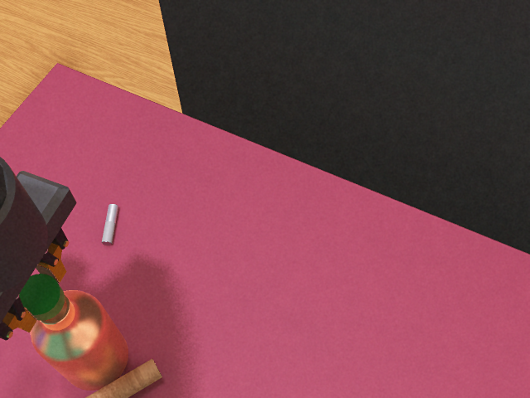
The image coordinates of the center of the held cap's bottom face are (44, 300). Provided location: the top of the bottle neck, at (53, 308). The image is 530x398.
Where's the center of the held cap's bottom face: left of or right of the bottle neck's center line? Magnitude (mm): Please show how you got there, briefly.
Bottom at (44, 300), bottle neck at (53, 308)
Gap along the axis ≈ 13.7 mm
Pushed straight on, it lands at (49, 307)
Its miss has a component of 3.5 px left
Scale that way ≈ 1.31 px/mm
Offset = 3.5 / 1.31 = 2.7 mm
So: left, 2.7 mm

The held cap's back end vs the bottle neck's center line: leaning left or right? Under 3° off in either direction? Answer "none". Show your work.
Bottom at (44, 300)
10 mm back along its center line: (41, 297)
If it were straight, that would be at (39, 295)
The difference has a component of 1.8 px right
At about 1.37 px/mm, that's 1.8 / 1.37 = 1.3 mm
Its back end leans asin(1.3 / 10) = 7° that way, so its bottom points left
So: right
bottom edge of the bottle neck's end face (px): (50, 323)
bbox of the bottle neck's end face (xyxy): [36, 293, 69, 323]
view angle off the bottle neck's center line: 28°
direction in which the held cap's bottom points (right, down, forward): [-0.10, 0.39, 0.91]
